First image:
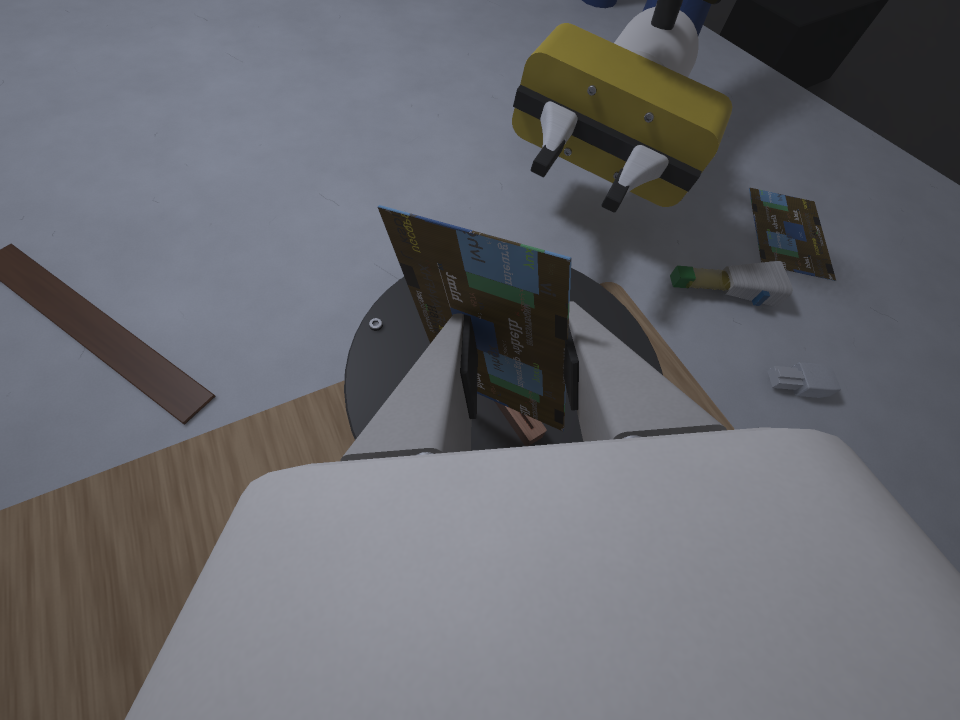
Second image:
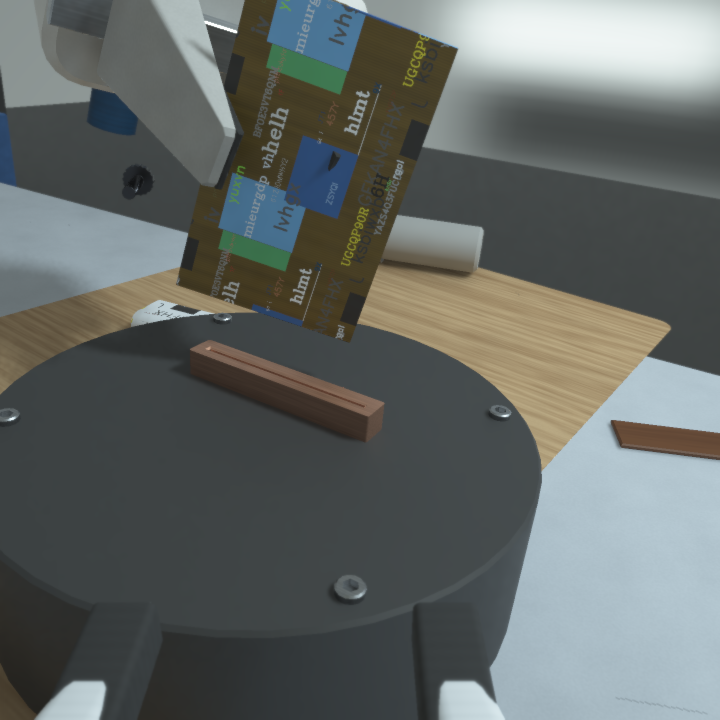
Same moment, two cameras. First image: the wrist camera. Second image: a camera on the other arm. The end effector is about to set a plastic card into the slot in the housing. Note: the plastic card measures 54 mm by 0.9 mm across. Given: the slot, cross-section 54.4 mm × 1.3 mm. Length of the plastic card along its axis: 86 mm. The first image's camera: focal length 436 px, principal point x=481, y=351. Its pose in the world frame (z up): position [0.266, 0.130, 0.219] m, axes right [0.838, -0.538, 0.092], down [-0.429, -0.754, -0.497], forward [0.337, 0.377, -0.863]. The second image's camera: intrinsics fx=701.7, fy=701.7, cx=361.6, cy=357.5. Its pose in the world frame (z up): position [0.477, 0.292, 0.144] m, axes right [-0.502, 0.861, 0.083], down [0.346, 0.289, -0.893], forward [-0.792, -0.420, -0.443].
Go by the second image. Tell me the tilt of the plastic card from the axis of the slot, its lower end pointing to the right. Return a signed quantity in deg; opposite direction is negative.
-14

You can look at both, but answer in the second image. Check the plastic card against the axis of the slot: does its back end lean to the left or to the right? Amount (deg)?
right, 14°

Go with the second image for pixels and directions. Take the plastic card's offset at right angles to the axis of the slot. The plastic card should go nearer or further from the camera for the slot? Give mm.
Nearer, 16.2 mm.

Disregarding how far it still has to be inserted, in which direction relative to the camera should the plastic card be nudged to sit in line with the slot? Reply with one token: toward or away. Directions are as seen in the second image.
toward

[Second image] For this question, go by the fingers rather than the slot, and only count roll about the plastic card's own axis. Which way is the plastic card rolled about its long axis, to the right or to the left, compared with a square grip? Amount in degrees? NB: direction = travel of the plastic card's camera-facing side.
left, 32°

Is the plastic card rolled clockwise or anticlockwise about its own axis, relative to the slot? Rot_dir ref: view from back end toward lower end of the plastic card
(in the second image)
anticlockwise

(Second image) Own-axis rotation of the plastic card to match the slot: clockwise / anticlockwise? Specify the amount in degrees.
clockwise, 27°
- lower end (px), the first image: x=500, y=402
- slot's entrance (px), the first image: x=497, y=377
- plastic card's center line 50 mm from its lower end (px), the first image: x=484, y=323
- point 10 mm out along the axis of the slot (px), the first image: x=500, y=366
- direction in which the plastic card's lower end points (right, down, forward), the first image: [0.13, 0.58, 0.80]
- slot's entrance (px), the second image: x=282, y=374
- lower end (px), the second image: x=264, y=313
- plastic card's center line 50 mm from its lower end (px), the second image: x=313, y=150
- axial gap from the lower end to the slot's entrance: 11.8 mm
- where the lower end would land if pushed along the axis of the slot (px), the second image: x=263, y=349
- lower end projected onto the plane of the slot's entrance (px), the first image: x=496, y=413

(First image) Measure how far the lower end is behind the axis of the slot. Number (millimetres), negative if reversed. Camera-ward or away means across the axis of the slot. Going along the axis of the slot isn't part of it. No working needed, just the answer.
-16.6
